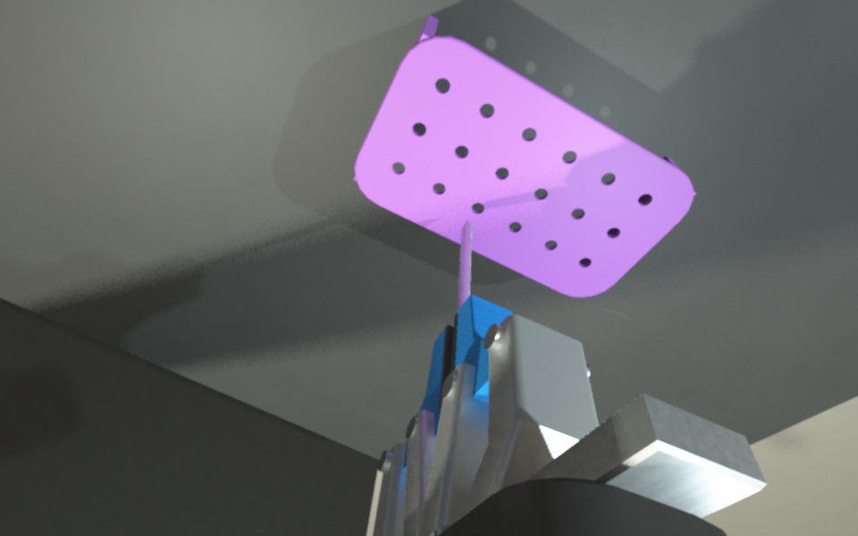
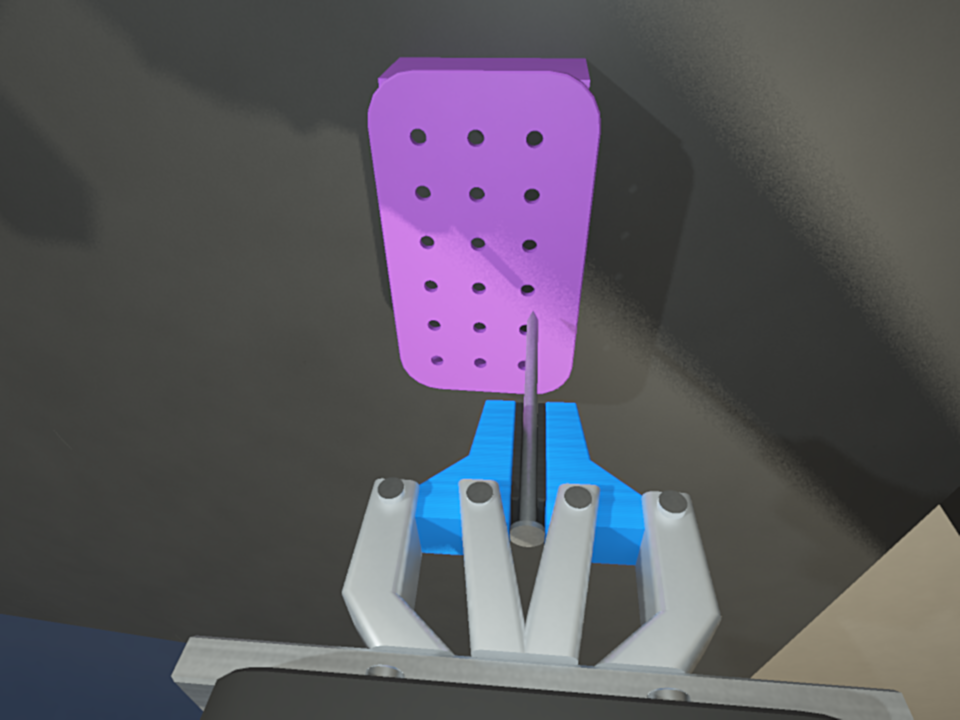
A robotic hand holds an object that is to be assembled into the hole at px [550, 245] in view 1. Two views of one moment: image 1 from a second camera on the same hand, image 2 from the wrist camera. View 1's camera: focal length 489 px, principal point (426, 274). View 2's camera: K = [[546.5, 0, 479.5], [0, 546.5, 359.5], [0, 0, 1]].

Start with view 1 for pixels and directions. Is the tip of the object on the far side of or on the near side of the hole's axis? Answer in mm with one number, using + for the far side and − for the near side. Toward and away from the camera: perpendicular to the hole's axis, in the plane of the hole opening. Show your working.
View 1: tip at (467, 220), hole at (550, 245)
View 2: tip at (533, 311), hole at (531, 196)
Let g be the gap along the axis, d the offset away from view 1's camera, and s the offset to the right in view 1
s ≈ -25.0 mm
In view 1 it looks -12.4 mm out along the axis: 0.59 g + 0.8 d + 0.1 s = -12.4
In view 2 it looks 30.2 mm out along the axis: 0.39 g - 0.59 d - 0.71 s = 30.2
Solving: g = 6.2 mm, d = -17.0 mm
Answer: -17.0
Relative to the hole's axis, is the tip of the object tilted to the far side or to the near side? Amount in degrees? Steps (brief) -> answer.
If it were straight, the object would be seen about 32° from end-on
It's seen about 33° from end-on
Its rear end leans 33 - 32 = 1° to the far side, so its tip points to the near side
Answer: near side, 1 degree
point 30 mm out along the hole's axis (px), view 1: (563, 308)
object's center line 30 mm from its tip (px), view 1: (464, 285)
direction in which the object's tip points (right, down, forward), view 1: [0.09, -0.64, 0.77]
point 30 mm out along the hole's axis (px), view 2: (527, 255)
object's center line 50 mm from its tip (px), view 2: (529, 450)
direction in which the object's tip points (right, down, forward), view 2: [0.09, -0.64, 0.77]
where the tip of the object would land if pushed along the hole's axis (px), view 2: (533, 298)
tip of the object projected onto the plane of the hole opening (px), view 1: (467, 209)
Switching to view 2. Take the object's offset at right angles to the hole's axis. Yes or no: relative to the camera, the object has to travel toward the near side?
Yes
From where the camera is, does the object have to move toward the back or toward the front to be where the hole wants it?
front
